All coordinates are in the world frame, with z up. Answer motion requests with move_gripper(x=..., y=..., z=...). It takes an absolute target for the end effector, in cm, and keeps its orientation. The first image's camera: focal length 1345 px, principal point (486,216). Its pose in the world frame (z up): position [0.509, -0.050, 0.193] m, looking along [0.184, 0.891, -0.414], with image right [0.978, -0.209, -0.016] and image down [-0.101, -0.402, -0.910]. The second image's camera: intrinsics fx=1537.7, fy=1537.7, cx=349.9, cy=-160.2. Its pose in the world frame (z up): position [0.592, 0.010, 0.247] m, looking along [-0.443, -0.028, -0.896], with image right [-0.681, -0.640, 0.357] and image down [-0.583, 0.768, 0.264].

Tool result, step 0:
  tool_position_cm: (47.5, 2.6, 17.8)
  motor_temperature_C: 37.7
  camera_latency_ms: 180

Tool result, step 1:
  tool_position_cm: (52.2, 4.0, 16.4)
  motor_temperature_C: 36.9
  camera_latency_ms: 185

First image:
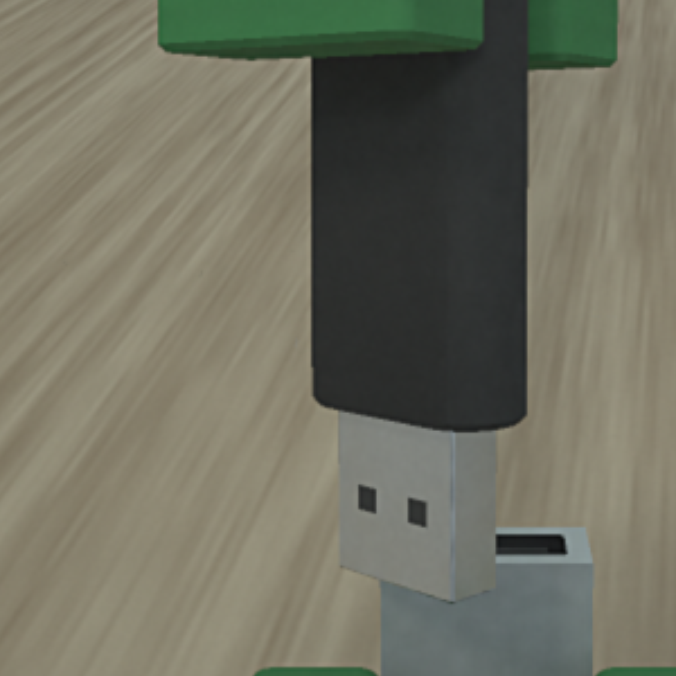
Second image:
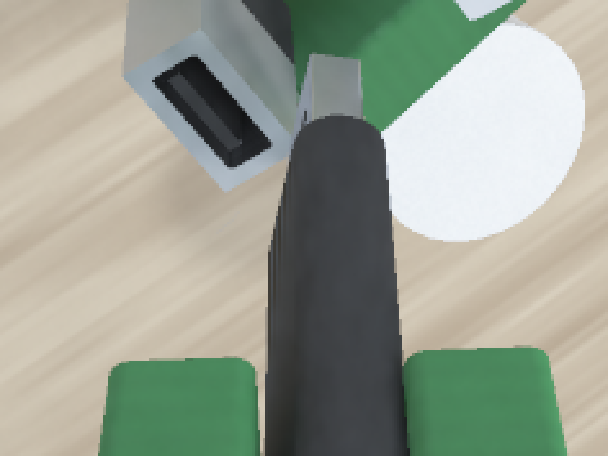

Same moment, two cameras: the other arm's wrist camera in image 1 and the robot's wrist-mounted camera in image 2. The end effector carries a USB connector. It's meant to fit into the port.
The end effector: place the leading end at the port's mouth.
move_gripper(x=52.9, y=4.7, z=16.1)
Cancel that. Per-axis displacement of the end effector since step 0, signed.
(4.7, 1.4, -1.4)
